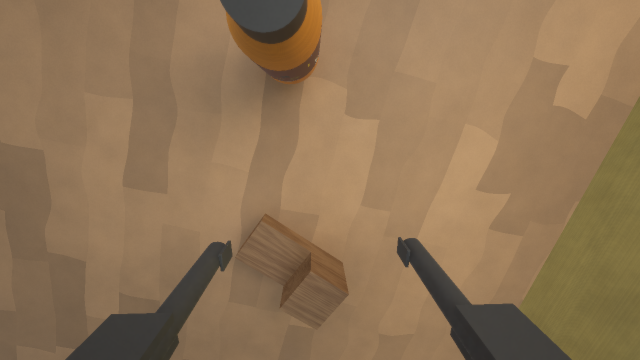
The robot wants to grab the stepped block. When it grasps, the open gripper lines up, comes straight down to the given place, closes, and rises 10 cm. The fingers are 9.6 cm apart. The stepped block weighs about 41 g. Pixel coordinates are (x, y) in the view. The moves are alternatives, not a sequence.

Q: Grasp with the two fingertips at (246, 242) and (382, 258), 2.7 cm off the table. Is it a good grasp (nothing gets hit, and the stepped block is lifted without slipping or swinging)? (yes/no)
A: no

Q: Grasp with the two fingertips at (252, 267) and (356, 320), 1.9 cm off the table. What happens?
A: It's held firmly, and lifts cleanly.

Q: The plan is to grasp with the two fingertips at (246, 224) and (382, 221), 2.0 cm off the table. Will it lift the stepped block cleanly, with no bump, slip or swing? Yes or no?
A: No

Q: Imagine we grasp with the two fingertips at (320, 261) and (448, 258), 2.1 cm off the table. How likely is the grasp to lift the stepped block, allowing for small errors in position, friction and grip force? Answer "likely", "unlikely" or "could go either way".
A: unlikely

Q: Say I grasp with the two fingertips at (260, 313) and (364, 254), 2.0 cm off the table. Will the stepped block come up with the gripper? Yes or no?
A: Yes

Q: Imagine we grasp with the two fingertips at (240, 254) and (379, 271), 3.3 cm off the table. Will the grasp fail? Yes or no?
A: Yes
